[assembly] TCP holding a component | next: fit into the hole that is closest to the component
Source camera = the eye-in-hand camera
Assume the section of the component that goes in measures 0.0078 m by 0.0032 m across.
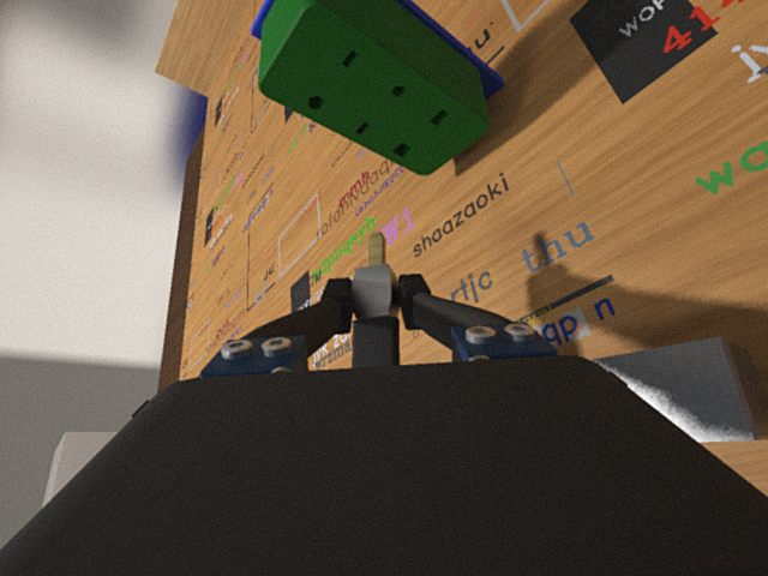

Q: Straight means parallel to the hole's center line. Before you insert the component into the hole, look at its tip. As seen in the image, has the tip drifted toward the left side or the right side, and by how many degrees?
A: The right side, 3 degrees
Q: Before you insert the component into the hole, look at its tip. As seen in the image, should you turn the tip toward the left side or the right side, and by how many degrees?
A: The left side, 3 degrees
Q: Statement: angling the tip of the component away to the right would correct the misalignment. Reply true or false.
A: false
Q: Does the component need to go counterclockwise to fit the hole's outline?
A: Yes
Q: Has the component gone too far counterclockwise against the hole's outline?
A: No
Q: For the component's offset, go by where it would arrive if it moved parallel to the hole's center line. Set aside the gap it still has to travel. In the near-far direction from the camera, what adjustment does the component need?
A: Move it farther from the camera.
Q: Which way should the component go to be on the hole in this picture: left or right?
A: left
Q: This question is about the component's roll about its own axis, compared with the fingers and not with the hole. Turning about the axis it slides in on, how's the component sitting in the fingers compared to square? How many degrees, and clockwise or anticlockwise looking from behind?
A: 18 degrees anticlockwise
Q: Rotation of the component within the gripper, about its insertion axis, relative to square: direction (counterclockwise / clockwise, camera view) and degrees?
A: counterclockwise, 18°
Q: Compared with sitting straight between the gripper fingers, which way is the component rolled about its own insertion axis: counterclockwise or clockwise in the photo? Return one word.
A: counterclockwise
